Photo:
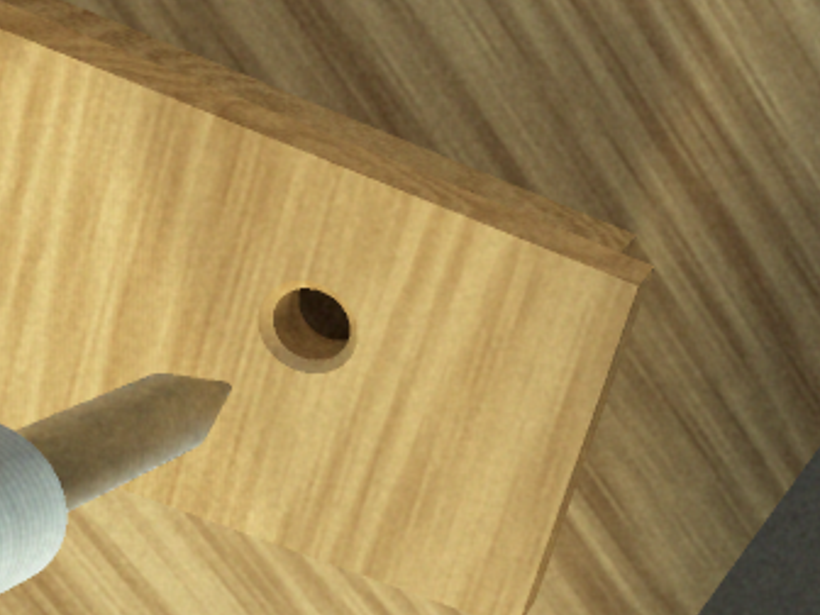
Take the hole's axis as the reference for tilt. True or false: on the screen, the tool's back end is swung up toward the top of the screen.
True

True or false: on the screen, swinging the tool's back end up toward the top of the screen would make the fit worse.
True

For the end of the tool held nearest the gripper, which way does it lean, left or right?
left

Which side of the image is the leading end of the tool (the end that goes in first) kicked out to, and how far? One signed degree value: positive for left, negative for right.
-3°

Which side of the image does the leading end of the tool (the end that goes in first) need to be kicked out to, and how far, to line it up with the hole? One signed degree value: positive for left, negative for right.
3°
